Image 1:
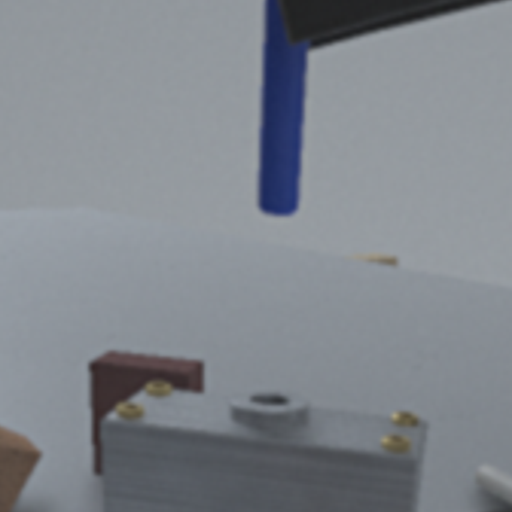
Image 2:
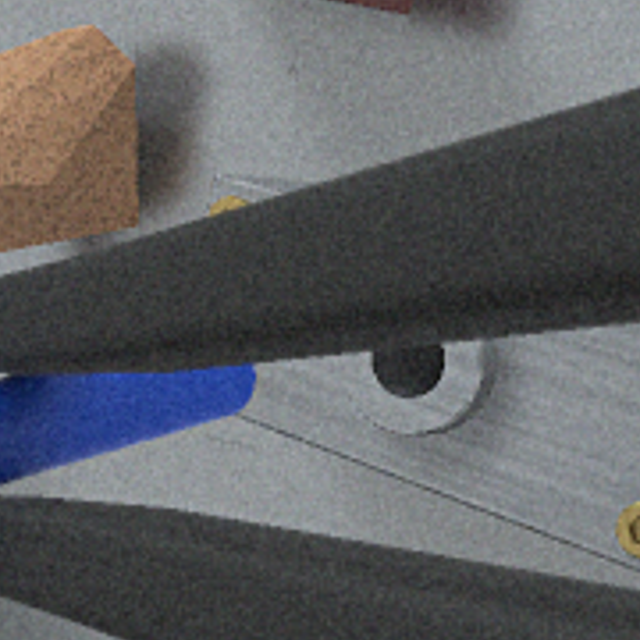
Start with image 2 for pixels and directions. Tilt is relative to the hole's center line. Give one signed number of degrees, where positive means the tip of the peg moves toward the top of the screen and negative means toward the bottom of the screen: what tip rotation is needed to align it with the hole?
-6

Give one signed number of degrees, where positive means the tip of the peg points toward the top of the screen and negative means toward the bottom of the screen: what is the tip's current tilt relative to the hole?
6
